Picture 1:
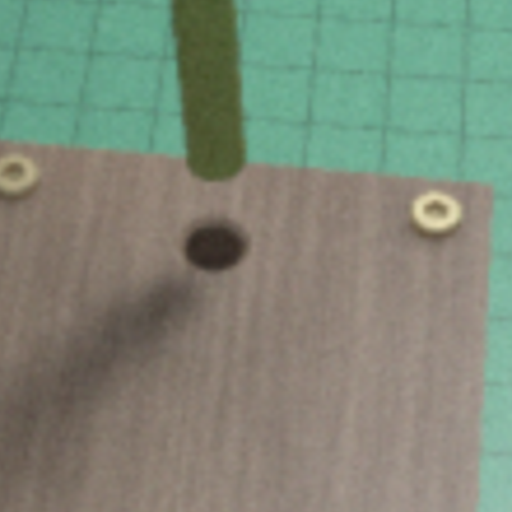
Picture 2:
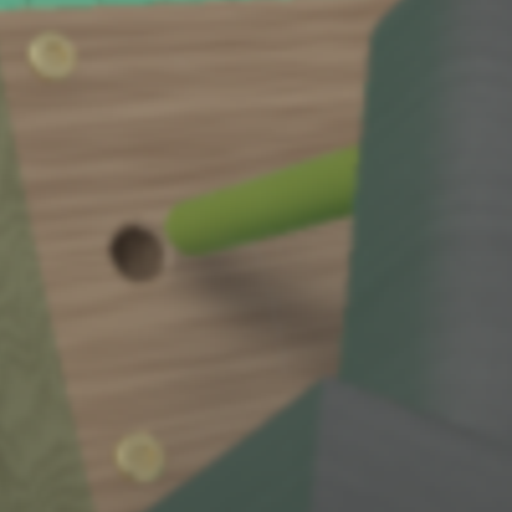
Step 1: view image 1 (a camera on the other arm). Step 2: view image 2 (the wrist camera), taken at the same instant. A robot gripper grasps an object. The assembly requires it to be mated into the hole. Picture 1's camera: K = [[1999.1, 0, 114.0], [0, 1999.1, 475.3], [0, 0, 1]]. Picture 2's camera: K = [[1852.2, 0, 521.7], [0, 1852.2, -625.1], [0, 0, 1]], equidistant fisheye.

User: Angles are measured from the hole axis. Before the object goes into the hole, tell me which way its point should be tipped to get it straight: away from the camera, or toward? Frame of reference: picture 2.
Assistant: Toward

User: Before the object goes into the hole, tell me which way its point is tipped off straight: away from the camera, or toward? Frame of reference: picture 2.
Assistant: Away

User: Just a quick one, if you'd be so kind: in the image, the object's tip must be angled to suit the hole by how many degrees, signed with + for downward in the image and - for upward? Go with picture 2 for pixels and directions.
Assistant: +4.1°

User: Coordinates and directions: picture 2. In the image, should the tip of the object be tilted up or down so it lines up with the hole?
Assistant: down

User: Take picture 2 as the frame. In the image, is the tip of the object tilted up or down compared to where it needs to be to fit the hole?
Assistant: up
